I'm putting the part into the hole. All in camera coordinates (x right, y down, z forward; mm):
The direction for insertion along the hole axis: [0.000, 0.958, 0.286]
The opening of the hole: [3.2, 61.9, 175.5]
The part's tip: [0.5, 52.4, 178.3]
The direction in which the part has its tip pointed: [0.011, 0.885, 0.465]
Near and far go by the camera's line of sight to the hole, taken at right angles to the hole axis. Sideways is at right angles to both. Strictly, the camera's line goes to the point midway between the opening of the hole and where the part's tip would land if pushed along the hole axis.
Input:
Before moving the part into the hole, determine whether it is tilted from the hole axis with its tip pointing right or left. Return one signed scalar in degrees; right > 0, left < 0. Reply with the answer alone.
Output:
0
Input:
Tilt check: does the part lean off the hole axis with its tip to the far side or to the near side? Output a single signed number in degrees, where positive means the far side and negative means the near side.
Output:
11
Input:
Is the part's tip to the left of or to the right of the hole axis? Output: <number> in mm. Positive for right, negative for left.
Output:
-3
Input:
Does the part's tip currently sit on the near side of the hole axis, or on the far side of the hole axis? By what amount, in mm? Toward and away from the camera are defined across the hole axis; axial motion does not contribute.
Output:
5 mm to the far side
